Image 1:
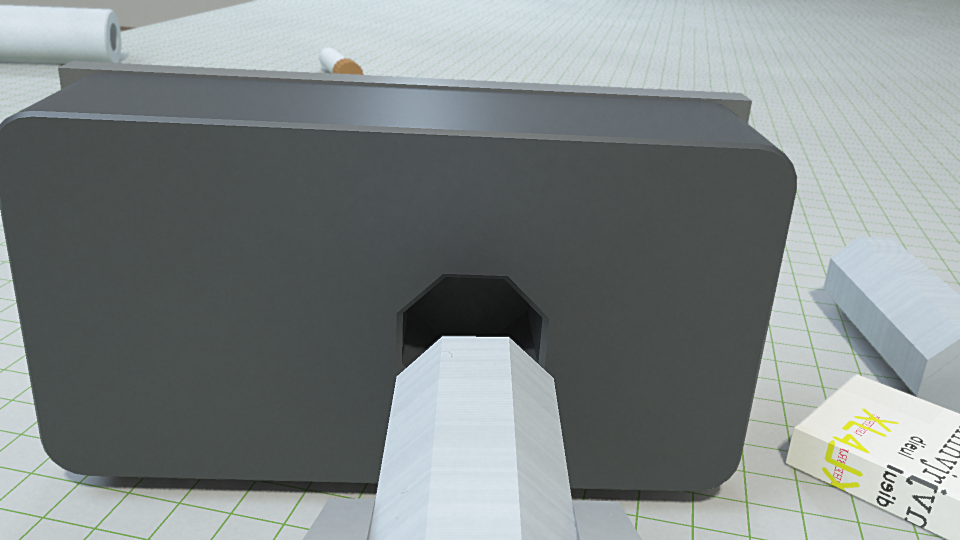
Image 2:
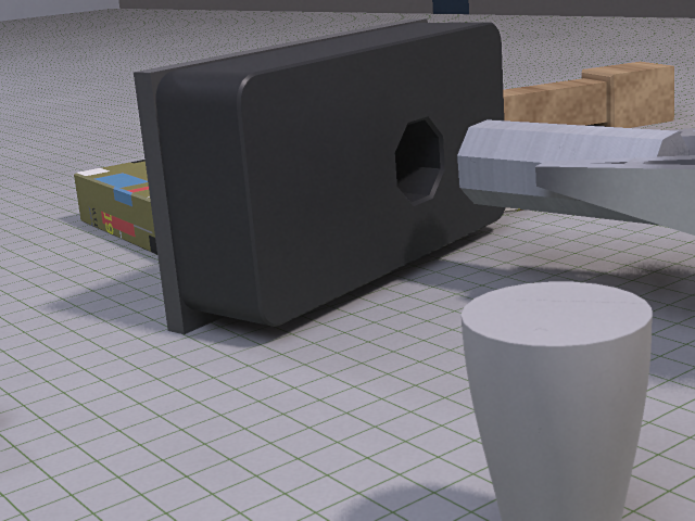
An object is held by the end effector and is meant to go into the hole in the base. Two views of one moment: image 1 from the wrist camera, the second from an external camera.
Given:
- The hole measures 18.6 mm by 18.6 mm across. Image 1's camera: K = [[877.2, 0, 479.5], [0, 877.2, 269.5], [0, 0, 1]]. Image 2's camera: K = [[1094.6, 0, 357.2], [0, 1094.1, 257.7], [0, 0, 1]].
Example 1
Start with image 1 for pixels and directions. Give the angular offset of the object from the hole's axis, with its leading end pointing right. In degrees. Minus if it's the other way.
2
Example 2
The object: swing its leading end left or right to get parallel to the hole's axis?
Left
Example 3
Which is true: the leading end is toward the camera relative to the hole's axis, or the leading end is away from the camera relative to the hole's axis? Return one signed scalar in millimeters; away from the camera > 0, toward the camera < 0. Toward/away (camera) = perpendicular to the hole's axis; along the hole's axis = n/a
-1.0
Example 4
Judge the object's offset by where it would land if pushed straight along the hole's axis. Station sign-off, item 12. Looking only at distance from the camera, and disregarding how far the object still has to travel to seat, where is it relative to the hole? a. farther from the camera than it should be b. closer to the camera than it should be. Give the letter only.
b
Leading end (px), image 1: (474, 405)
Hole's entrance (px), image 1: (471, 343)
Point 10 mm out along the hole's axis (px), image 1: (473, 382)
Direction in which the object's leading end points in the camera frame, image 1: [0.00, -0.40, 0.92]
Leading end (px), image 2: (480, 161)
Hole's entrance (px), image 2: (420, 161)
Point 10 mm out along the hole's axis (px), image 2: (456, 164)
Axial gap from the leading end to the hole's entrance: 16.7 mm
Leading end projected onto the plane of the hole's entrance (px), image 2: (420, 157)
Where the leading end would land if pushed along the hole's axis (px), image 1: (471, 337)
